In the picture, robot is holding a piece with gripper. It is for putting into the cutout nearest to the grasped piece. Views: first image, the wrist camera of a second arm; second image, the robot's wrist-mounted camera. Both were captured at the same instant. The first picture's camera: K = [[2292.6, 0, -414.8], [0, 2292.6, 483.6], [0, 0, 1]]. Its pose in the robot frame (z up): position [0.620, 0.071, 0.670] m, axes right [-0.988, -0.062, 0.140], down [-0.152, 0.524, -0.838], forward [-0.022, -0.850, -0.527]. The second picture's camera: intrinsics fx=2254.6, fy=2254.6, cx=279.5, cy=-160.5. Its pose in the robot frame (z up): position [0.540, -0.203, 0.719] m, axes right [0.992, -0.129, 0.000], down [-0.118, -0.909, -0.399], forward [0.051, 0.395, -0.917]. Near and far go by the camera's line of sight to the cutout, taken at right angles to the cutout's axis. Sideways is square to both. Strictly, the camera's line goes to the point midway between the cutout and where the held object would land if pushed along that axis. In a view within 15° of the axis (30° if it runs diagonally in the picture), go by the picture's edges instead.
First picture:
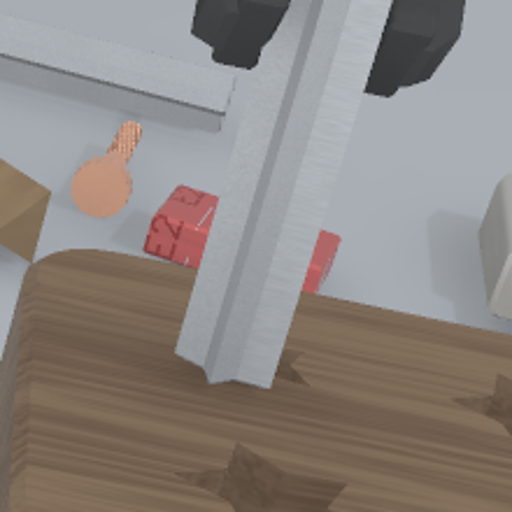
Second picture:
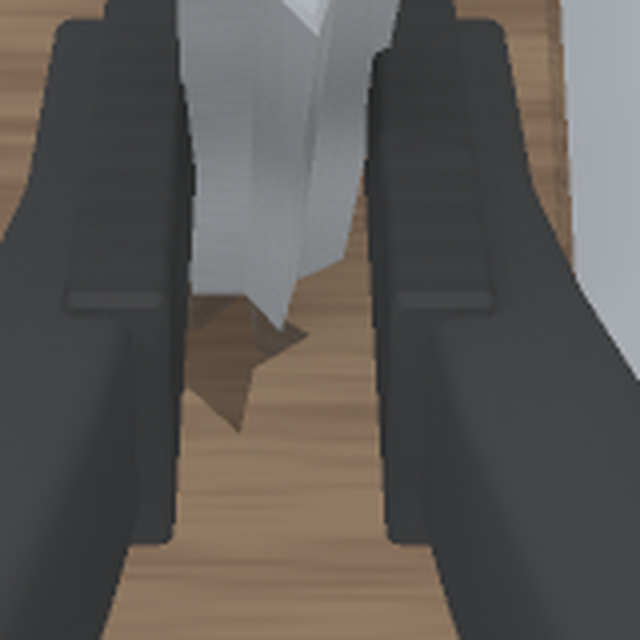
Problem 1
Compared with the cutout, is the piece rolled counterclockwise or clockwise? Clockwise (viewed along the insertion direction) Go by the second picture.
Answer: clockwise
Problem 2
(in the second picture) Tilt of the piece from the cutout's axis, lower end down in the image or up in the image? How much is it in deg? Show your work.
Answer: Lower end at [261, 253]
50 mm back along its center line: [278, 36]
If it were straight, that would be at [254, 40]
The difference has a component of 4.4 px up in the image
At about 17.55 px/mm, that's 4.4 / 17.55 = 0.3 mm
Its rear end leans asin(0.3 / 50) = 0° that way
Final answer: 0°
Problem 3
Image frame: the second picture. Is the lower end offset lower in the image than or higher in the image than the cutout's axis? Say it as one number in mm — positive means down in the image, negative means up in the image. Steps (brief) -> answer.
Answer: Lower end at [261, 253], cutout at [208, 335]
Gap along the axis ≈ 0.8 mm
Pushed straight in, it lands at [261, 255]
Its miss has a component of 79.3 px up in the image
Scale that way ≈ 13.42 px/mm
Offset = 79.3 / 13.42 = 5.9 mm
Final answer: -5.9
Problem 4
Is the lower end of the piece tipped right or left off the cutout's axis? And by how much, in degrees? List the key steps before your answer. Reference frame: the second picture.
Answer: Lower end at [261, 253]
50 mm back along its center line: [278, 36]
If it were straight, that would be at [254, 40]
The difference has a component of 23.2 px right
At about 18.44 px/mm, that's 23.2 / 18.44 = 1.3 mm
Its rear end leans asin(1.3 / 50) = 1° that way, so its lower end points left
Final answer: 1° left
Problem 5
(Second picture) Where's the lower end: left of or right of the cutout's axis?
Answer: right
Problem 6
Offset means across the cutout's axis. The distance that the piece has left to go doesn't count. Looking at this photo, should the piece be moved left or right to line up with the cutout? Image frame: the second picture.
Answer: It should be moved left.
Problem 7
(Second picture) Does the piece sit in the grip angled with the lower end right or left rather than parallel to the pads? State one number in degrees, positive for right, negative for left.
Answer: -1
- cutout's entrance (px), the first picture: [255, 357]
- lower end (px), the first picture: [226, 367]
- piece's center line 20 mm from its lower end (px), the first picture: [274, 210]
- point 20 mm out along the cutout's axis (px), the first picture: [307, 203]
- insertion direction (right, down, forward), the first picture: [-0.14, 0.84, 0.53]
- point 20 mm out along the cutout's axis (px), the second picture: [200, 275]
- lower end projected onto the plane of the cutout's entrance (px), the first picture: [224, 373]
